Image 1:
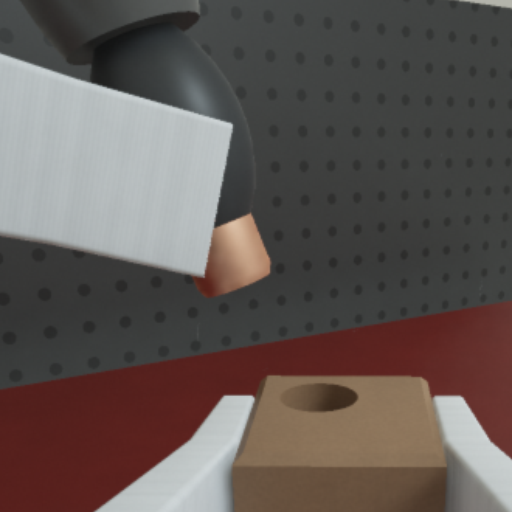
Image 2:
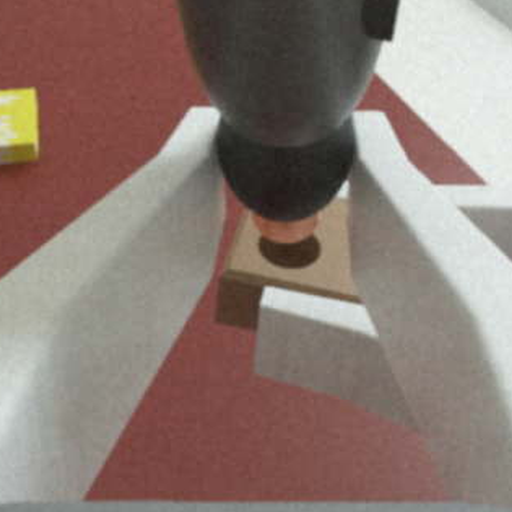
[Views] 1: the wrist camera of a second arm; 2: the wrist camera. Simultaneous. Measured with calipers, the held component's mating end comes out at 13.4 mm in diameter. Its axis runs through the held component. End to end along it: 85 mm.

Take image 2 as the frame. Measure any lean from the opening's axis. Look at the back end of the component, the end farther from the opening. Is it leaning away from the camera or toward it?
Toward it
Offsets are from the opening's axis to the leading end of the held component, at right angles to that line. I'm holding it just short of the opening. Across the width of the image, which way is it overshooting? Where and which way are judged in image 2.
To the left.
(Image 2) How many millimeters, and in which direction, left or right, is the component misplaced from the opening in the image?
1.7 mm, left
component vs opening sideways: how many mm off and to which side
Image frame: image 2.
1.7 mm, left
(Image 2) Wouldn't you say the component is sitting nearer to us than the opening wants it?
Yes
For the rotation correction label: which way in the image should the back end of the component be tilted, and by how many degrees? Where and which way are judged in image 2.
Right, 5°
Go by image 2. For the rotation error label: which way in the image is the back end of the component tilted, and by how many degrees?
Left, 5°
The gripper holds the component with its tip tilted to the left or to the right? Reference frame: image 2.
The tip is tilted to the right.
